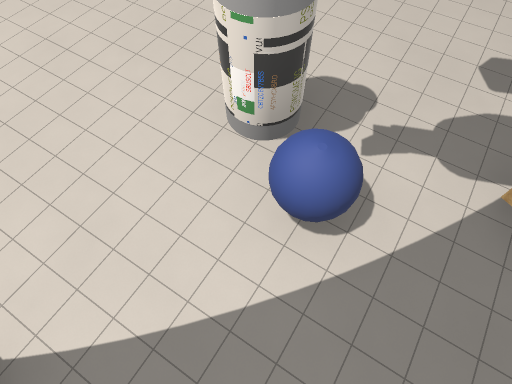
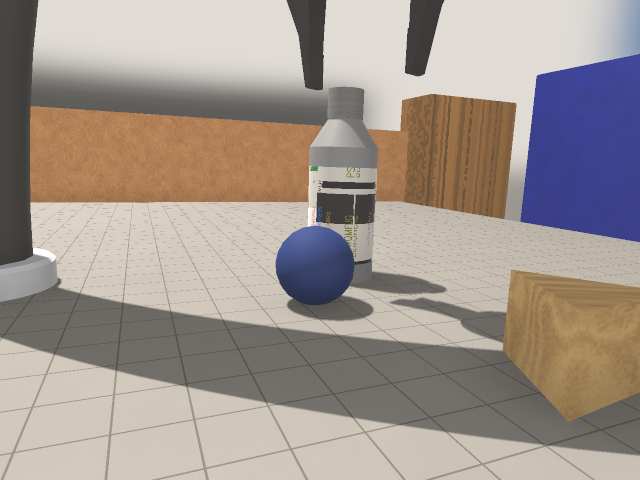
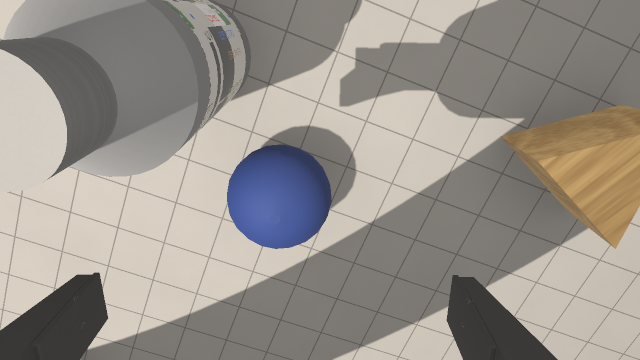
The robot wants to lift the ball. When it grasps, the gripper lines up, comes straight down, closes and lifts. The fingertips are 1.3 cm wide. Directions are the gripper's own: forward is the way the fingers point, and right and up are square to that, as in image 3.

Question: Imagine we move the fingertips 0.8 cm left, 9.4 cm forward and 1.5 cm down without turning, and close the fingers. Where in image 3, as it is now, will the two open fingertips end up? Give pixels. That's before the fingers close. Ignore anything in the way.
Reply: (187, 196) and (367, 198)

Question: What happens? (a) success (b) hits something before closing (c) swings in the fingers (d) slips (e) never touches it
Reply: d
